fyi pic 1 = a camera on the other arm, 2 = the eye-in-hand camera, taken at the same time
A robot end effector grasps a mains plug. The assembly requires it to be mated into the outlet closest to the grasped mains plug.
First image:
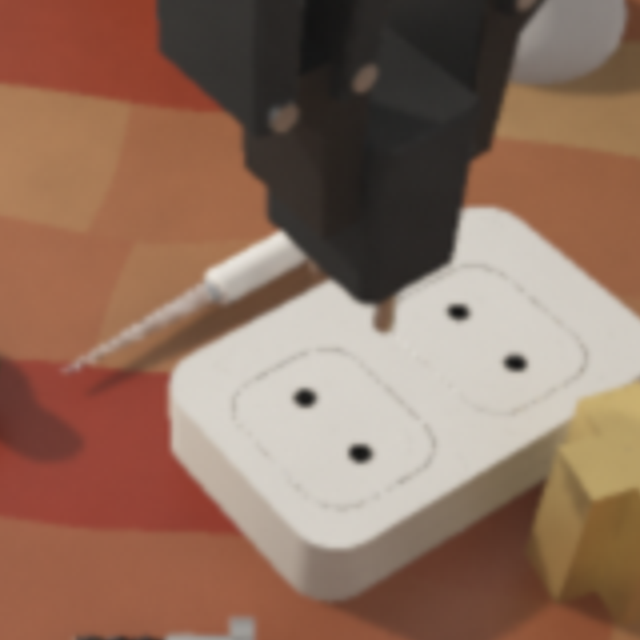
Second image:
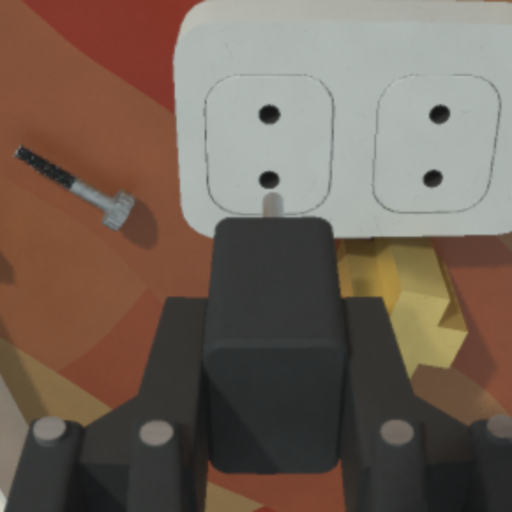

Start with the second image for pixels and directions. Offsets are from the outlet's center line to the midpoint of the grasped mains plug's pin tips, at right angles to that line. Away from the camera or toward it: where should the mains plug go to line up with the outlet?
Toward it
